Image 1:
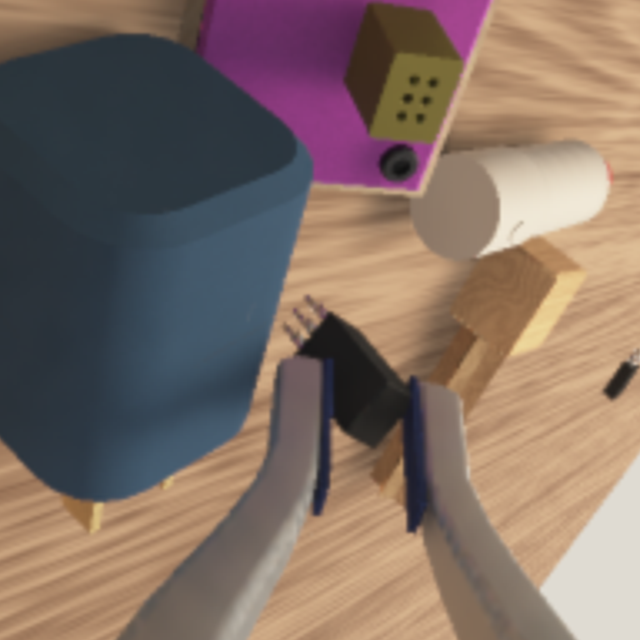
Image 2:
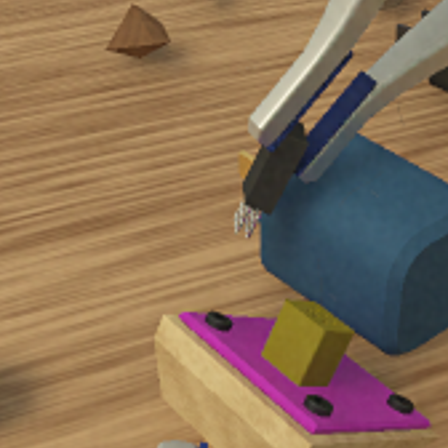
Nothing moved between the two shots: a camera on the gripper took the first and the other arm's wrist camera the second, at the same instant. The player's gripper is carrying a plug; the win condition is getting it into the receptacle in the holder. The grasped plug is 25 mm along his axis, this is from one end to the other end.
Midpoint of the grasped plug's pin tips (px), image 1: [301, 315]
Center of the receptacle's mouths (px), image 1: [416, 100]
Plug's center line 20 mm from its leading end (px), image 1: [364, 394]
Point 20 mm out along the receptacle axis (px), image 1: [471, 199]
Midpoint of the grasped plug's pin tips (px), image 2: [241, 228]
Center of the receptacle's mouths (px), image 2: [320, 315]
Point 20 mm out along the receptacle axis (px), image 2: [365, 220]
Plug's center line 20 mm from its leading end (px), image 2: [282, 149]
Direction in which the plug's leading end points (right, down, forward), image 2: [-0.44, 0.66, 0.61]
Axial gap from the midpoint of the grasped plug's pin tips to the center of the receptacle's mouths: 0.0022 m
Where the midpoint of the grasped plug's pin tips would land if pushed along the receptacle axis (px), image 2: [237, 237]
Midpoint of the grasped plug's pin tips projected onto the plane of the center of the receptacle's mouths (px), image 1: [297, 304]
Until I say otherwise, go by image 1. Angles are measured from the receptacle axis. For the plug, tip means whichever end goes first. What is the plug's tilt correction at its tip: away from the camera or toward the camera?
The tip needs 6.2° toward the camera.
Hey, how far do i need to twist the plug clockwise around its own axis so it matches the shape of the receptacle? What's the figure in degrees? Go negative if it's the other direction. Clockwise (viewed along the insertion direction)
-31.8
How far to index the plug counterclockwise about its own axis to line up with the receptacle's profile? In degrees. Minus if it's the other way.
31.8
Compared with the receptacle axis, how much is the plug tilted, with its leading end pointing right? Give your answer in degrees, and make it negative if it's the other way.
-12.9
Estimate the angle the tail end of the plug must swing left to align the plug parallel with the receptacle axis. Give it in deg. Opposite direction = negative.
12.9
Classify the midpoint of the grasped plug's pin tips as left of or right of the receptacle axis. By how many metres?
Left, 0.0251 m
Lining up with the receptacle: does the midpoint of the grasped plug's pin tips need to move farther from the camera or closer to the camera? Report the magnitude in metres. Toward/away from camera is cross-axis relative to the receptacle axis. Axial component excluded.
Closer, 0.0243 m
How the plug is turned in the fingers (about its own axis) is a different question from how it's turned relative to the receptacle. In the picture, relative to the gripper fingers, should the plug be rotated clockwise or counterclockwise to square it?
It should be rotated counterclockwise.
